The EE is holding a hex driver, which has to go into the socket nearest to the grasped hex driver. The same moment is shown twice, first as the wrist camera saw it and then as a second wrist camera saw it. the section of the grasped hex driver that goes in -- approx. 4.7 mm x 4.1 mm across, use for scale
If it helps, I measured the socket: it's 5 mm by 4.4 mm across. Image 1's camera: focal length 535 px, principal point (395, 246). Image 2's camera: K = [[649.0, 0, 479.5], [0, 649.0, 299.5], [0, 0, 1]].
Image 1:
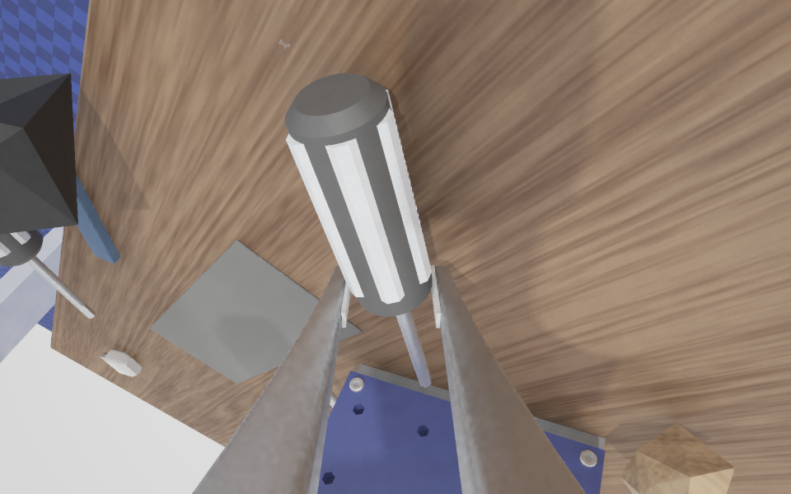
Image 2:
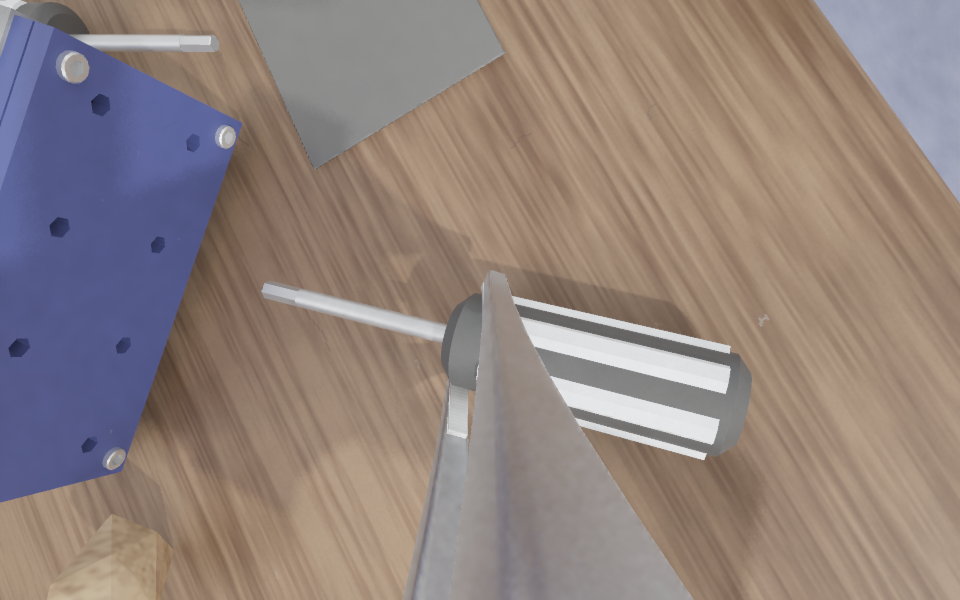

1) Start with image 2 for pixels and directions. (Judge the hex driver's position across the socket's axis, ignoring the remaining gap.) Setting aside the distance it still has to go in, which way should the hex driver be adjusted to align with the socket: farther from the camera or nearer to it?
Nearer
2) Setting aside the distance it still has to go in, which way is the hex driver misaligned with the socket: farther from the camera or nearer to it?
Farther
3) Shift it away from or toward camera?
Toward
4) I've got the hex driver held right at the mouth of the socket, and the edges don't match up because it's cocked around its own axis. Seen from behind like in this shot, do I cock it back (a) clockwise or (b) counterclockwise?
a
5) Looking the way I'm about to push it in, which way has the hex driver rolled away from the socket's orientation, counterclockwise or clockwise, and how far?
Counterclockwise, 21°.
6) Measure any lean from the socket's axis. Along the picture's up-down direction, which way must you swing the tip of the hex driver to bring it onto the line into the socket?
Upward
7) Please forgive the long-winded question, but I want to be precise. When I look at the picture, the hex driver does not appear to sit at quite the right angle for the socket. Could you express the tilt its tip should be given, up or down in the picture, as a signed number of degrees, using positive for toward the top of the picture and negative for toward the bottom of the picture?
+8°
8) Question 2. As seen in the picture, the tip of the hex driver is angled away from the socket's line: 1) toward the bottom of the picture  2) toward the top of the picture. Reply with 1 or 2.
1
